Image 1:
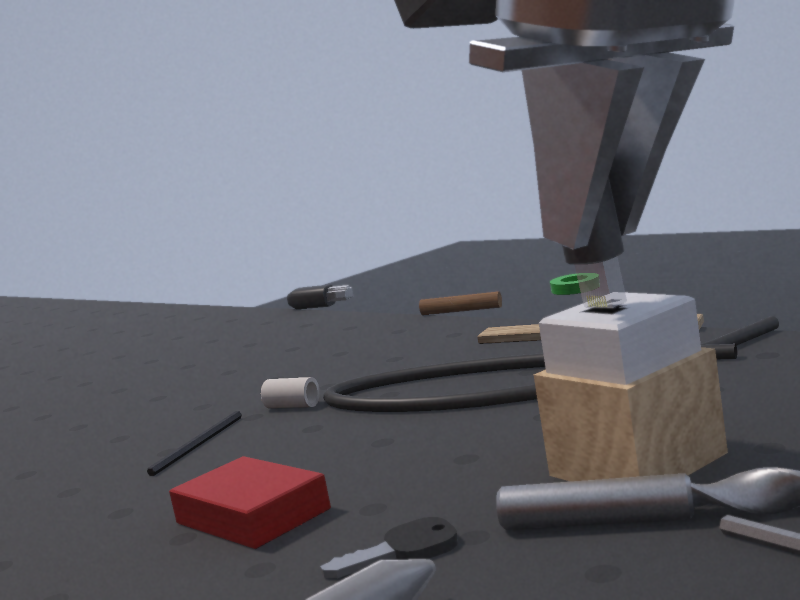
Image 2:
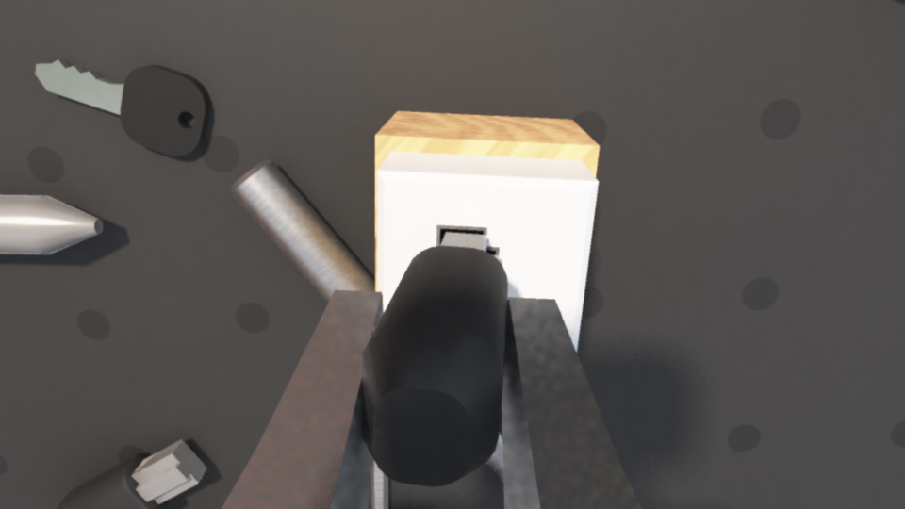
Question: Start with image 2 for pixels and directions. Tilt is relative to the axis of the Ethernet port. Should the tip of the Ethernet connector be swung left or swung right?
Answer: It should be swung left.

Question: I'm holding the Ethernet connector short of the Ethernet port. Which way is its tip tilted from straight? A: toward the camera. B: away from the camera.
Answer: B

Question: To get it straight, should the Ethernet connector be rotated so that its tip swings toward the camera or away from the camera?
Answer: Toward the camera

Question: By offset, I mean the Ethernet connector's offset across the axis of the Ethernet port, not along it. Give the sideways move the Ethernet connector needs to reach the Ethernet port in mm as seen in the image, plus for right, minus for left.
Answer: -0.8 mm
